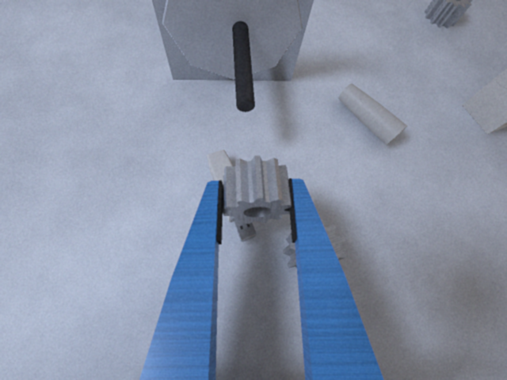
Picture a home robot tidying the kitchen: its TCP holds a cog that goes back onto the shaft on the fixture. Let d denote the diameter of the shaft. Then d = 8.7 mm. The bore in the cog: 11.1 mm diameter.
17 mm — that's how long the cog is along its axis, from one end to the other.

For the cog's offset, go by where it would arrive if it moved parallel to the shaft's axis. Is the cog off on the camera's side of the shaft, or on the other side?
the other side

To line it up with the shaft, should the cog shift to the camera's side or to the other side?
the camera's side

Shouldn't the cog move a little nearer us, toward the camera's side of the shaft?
Yes

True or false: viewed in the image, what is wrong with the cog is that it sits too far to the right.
True

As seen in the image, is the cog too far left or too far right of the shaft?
Too far right

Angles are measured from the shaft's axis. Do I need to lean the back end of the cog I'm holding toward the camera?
No.

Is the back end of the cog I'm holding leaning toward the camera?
Yes.

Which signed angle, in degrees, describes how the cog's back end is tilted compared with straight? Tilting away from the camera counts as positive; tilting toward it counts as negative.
-4°
